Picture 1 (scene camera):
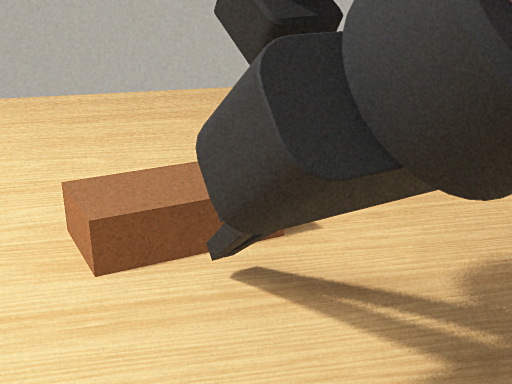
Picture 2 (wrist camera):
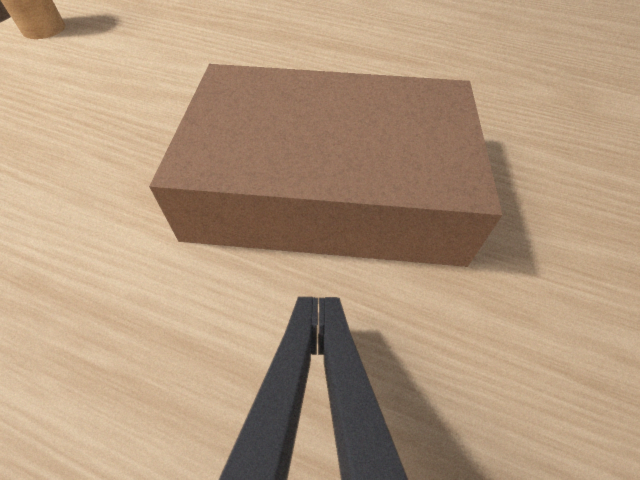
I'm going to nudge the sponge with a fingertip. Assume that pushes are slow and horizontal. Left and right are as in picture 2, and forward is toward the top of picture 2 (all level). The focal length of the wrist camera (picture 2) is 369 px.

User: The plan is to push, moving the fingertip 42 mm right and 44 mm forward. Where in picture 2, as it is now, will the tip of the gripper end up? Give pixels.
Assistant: (436, 196)

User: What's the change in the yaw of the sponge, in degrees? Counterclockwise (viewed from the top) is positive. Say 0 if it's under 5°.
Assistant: 20
